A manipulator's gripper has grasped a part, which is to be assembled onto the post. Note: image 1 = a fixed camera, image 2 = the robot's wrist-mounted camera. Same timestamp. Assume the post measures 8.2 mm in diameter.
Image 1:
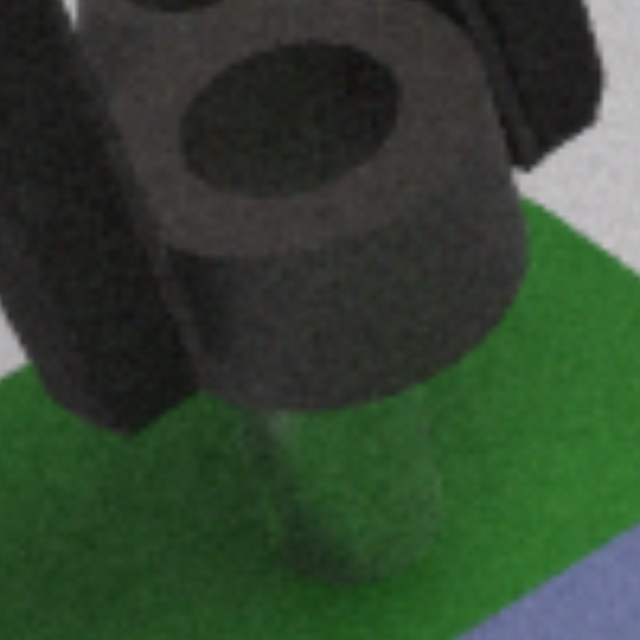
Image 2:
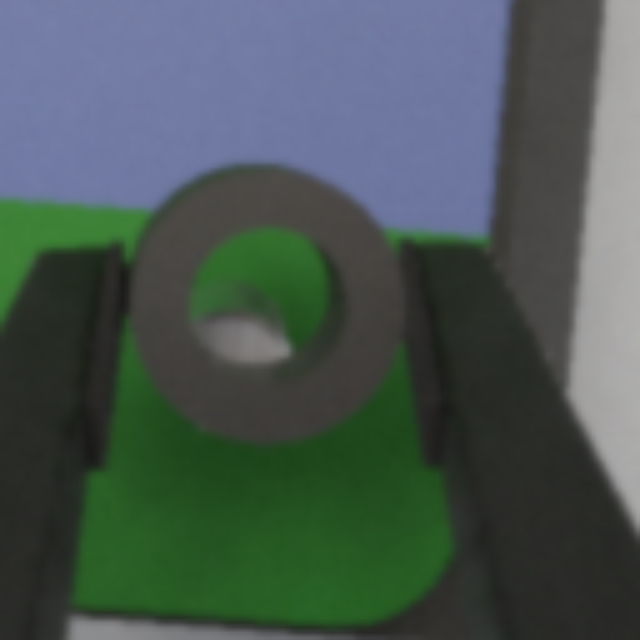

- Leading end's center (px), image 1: (336, 276)
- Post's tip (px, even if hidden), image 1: (285, 218)
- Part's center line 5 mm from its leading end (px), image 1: (310, 189)
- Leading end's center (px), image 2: (254, 290)
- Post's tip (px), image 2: (230, 373)
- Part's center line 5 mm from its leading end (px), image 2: (262, 299)
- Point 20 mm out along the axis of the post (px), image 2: (233, 430)
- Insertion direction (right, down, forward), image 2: [-0.02, -0.09, 1.00]
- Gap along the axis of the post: 1 mm
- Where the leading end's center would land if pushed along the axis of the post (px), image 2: (254, 289)
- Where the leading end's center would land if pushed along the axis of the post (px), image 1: (339, 289)

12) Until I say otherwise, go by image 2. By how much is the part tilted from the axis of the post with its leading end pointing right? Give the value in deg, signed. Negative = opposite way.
-4

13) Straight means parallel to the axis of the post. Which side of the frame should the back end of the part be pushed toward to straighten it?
Left

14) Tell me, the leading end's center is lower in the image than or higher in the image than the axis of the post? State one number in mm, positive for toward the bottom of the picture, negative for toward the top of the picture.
-5

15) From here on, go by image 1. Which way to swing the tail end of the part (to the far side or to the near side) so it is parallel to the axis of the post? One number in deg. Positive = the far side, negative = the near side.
3

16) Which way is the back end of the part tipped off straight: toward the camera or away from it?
The back end is tipped toward the camera.
